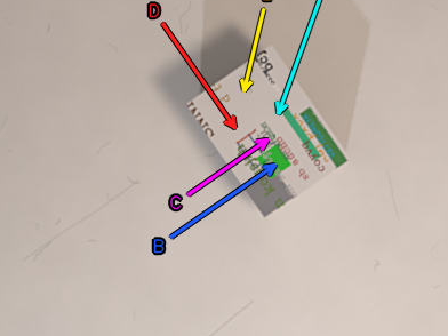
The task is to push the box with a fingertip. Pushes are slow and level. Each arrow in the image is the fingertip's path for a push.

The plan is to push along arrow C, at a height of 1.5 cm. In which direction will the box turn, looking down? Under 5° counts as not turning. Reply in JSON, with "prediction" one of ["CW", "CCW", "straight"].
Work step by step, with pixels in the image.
The push goes from (188, 194) to (267, 140).
In the image, it goes mostly right.
The center of mass is at (269, 135).
The push's line passes through the center of mass.
Pushing right, through the center of mass, slides it with almost no turn.
Answer: {"prediction": "straight"}
